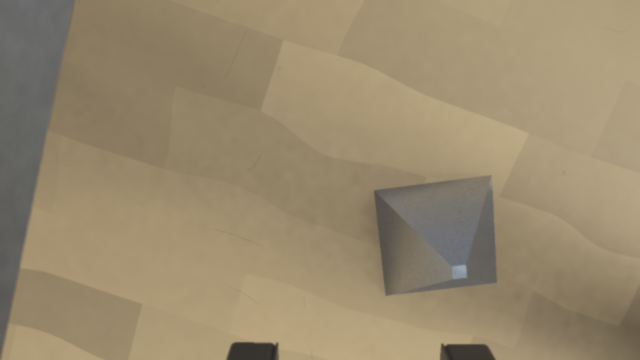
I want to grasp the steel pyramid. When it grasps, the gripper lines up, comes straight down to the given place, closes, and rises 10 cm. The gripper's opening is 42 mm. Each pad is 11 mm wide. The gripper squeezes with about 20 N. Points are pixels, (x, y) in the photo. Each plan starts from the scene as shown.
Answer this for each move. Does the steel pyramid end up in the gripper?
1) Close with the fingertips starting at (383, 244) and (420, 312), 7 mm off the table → No
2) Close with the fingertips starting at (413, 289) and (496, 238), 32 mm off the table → No
